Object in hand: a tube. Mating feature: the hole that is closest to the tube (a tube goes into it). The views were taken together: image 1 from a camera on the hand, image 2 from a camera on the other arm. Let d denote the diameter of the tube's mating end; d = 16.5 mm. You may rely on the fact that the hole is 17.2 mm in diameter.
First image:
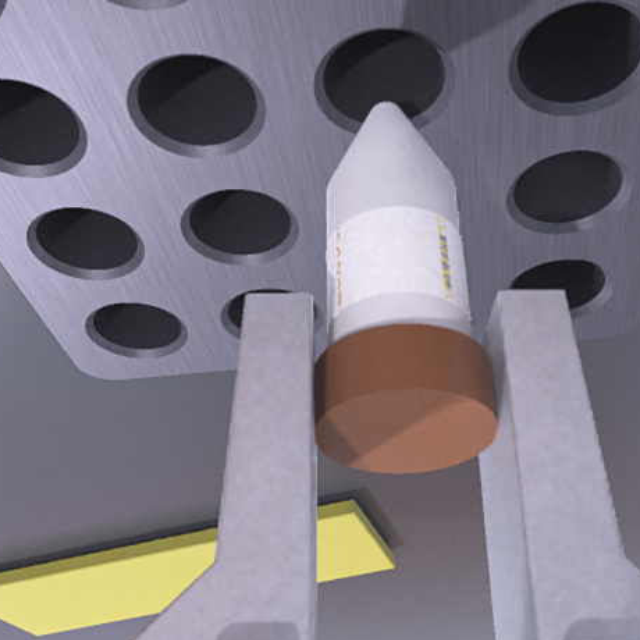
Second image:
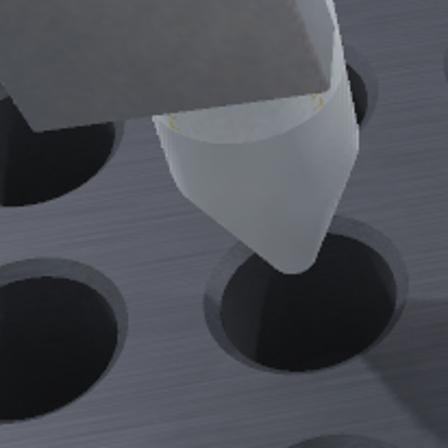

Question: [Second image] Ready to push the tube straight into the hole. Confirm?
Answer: Yes. It's lined up and straight, so guide it straight in.
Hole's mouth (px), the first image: (384, 86)
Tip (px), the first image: (385, 113)
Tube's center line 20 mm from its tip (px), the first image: (392, 226)
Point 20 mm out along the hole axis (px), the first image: (391, 193)
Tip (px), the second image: (294, 257)
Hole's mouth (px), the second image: (306, 291)
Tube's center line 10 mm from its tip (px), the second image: (274, 185)
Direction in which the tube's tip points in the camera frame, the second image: [0.04, 0.61, 0.79]
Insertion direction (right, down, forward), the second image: [0.04, 0.61, 0.79]
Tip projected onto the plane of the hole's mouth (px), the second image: (303, 291)
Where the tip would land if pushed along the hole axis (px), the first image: (384, 87)
